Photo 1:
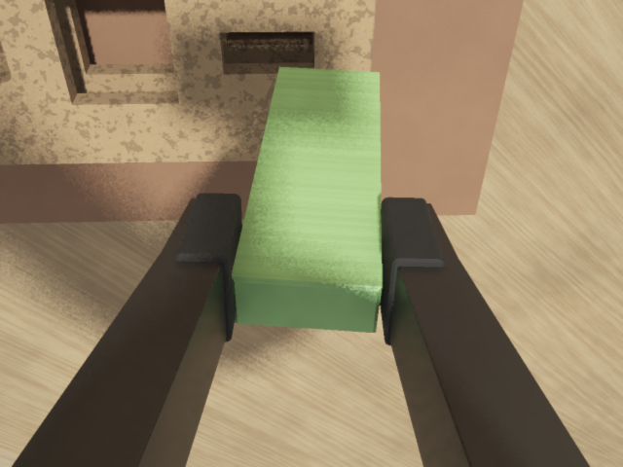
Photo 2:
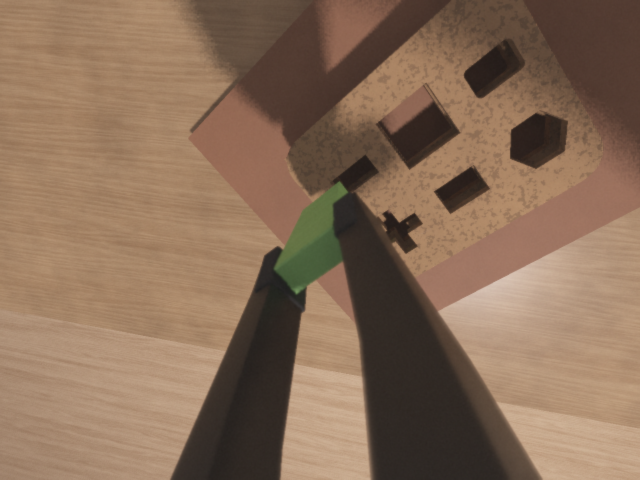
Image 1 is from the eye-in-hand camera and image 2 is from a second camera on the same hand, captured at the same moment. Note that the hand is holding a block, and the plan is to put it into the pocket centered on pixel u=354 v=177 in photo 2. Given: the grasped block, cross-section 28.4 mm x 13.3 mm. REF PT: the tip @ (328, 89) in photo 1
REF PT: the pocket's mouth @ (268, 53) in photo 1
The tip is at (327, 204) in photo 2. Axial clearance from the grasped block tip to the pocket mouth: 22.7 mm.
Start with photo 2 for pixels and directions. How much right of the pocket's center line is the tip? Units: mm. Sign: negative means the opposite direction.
-9.0

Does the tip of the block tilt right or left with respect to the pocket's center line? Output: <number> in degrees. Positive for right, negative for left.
-3

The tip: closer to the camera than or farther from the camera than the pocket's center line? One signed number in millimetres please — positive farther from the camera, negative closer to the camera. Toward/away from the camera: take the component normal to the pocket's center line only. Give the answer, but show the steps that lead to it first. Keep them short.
Photo 2: tip at (327, 204), pocket at (354, 177)
Photo 1: tip at (328, 89), pocket at (268, 53)
Let g be the gap along the axis, d the offset away from photo 2's camera, and s the offset to the right in photo 2
s ≈ -9.0 mm
In photo 2 it looks 19.7 mm out along the axis: 0.25 g + 0.97 d + 0.08 s = 19.7
In photo 1 it looks 9.3 mm out along the axis: 0.44 g - 0.49 d - 0.75 s = 9.3
Solving: g = 22.7 mm, d = 15.2 mm
Final answer: 15.2

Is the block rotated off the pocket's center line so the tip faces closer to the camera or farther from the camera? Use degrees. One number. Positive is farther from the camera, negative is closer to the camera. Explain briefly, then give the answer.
If it were straight, the block would be seen about 20° from end-on
It's seen about 15° from end-on
Its tail end leans 20 - 15 = 5° closer to the camera, so its tip points farther from the camera
Final answer: 5
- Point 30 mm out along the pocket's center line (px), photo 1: (266, 102)
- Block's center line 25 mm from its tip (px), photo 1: (323, 136)
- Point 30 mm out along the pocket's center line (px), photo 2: (349, 190)
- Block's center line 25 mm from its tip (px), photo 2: (324, 215)
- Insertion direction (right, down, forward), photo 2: [0.17, -0.41, 0.90]
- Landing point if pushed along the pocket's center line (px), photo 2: (332, 193)
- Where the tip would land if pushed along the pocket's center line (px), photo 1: (324, 53)
